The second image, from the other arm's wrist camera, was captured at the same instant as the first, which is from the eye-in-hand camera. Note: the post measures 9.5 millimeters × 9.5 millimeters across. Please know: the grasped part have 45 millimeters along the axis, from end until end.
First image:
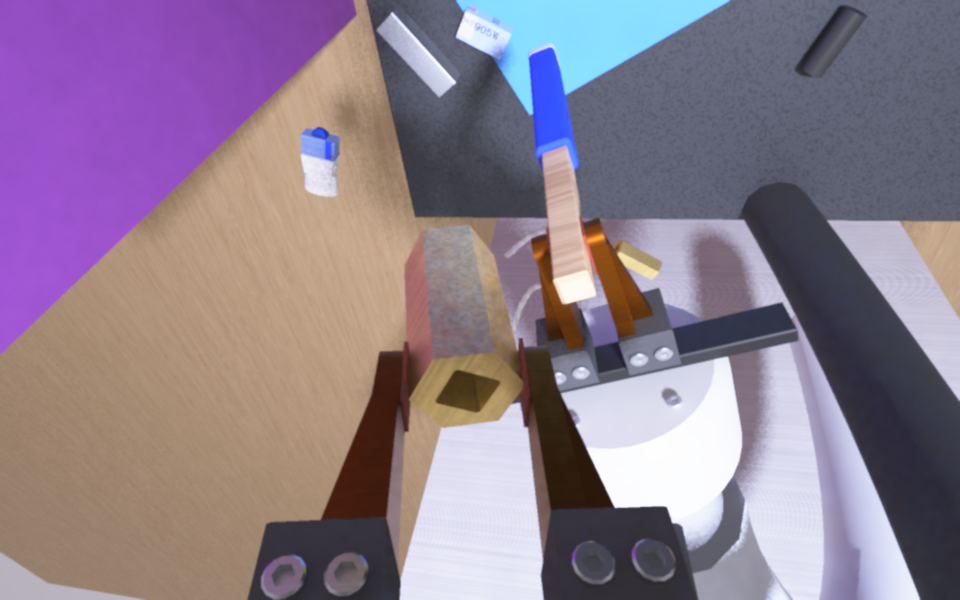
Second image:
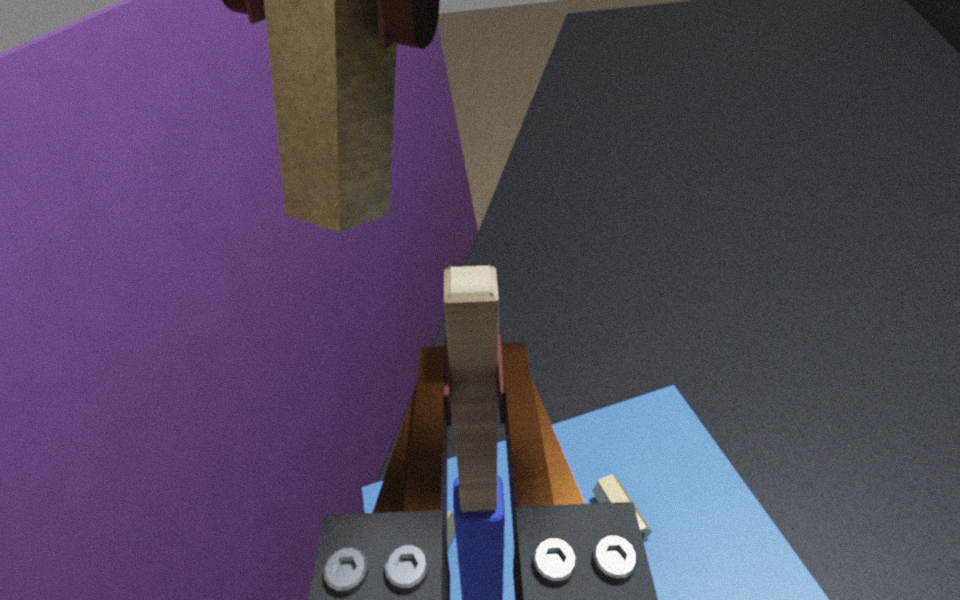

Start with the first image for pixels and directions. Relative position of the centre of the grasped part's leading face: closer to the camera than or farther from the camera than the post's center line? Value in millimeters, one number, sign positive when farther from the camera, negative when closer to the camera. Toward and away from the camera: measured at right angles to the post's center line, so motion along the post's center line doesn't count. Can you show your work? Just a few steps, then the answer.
The first image: leading end at (449, 259), post at (575, 290)
The second image: leading end at (336, 199), post at (470, 278)
Let g be the gap along the axis, d the offset away from the first image's camera, and s the offset to the right in the first image
s ≈ -32.8 mm
In the first image it looks -12.1 mm out along the axis: 0.65 g + 0.75 d + 0.12 s = -12.1
In the second image it looks 17.1 mm out along the axis: 0.77 g - 0.6 d - 0.21 s = 17.1
Solving: g = 2.9 mm, d = -13.4 mm
Final answer: -13.4

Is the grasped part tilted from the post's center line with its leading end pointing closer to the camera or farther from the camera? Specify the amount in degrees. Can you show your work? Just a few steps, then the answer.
Leading end at (449, 259)
30 mm back along its center line: (460, 339)
If it were straight, that would be at (438, 344)
The difference has a component of 3.3 px closer to the camera
At about 3.31 px/mm, that's 3.3 / 3.31 = 1.0 mm
Its tail end leans asin(1.0 / 30) = 2° that way, so its leading end points farther from the camera
Final answer: Farther, 2 deg

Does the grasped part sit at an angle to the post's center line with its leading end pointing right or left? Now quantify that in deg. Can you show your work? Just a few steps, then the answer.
Leading end at (449, 259)
30 mm back along its center line: (460, 339)
If it were straight, that would be at (438, 344)
The difference has a component of 22.5 px right
At about 4.66 px/mm, that's 22.5 / 4.66 = 4.8 mm
Its tail end leans asin(4.8 / 30) = 9° that way, so its leading end points left
Final answer: Left, 9 deg

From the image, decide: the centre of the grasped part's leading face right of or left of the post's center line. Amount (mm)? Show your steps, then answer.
Leading end at (449, 259), post at (575, 290)
Gap along the axis ≈ 2.8 mm
Pushed straight on, it lands at (450, 253)
Its miss has a component of 124.6 px left
Scale that way ≈ 3.8 px/mm
Offset = 124.6 / 3.8 = 32.8 mm
Final answer: Left, 32.8 mm
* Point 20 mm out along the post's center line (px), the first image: (582, 344)
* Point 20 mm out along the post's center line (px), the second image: (466, 178)
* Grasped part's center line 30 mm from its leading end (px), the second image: (332, 49)
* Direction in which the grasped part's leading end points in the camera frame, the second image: [-0.15, 0.73, 0.67]
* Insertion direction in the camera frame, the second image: [0.02, 0.75, 0.67]
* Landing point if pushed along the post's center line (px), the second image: (339, 211)

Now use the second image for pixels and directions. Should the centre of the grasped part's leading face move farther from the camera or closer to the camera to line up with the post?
Closer
